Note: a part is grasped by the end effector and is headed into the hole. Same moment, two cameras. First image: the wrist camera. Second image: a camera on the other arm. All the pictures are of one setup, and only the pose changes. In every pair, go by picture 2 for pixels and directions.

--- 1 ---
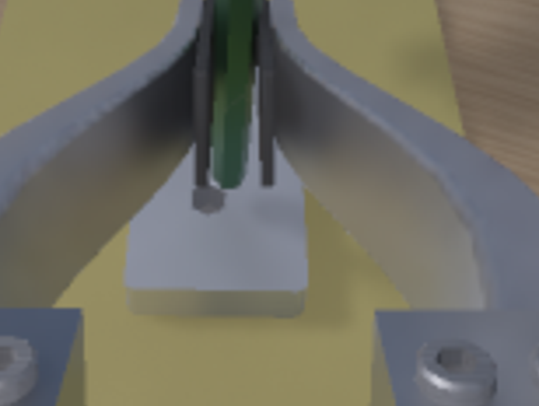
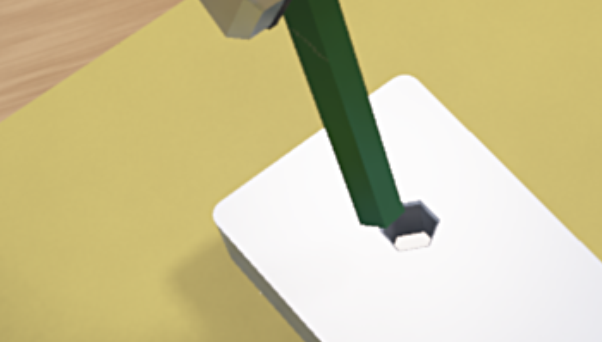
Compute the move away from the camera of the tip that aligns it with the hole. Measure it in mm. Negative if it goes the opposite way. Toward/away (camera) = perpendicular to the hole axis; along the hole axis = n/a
2.0
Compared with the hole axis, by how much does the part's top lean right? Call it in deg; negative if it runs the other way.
-4
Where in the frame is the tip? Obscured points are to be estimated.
(379, 210)
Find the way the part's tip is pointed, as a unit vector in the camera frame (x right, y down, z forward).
[0.13, 0.49, 0.86]

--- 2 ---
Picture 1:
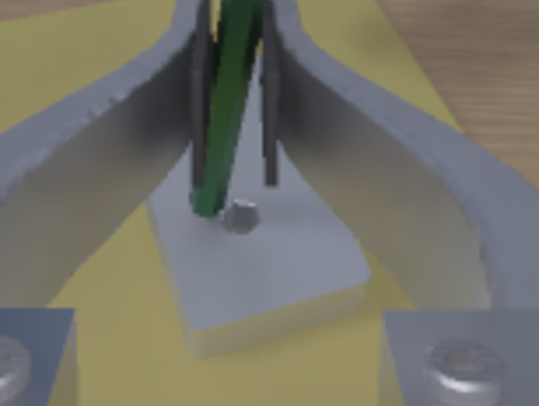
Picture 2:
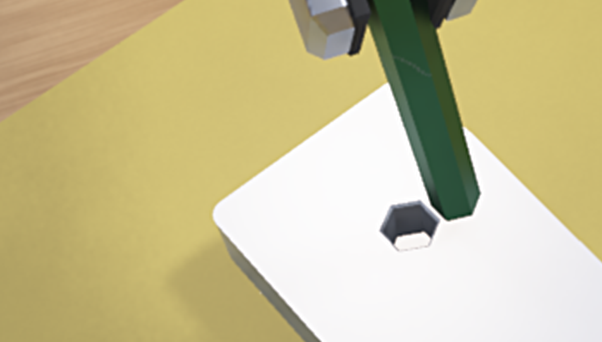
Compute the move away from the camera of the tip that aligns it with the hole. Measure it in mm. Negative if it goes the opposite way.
-1.1
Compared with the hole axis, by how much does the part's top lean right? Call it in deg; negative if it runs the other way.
-6
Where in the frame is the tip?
(456, 201)
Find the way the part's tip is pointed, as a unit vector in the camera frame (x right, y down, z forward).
[0.13, 0.40, 0.91]
